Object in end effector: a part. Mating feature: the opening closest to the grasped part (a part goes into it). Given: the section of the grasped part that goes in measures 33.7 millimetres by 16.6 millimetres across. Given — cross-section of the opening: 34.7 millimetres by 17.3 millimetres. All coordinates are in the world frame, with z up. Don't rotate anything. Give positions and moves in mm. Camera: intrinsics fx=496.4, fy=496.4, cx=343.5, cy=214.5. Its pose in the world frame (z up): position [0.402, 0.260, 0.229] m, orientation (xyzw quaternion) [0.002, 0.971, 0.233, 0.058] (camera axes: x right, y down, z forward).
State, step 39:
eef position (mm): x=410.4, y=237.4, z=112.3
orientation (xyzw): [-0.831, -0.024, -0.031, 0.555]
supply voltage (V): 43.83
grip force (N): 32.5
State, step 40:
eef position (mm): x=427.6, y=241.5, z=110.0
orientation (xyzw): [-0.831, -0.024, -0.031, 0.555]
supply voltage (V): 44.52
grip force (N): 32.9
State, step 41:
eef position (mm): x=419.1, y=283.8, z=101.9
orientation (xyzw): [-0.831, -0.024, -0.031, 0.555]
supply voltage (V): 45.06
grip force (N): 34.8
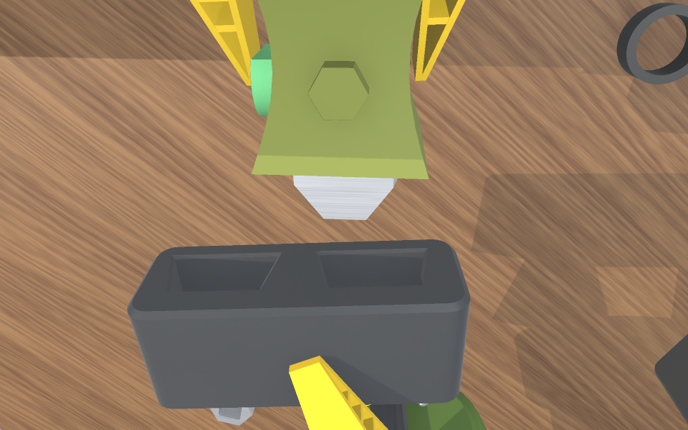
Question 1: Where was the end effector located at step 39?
x=410.4, y=237.4, z=112.3
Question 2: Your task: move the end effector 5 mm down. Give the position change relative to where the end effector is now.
x=0.0, y=0.0, z=-5.0
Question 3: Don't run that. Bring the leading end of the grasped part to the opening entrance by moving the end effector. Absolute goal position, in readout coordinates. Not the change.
x=411.4, y=303.9, z=99.4
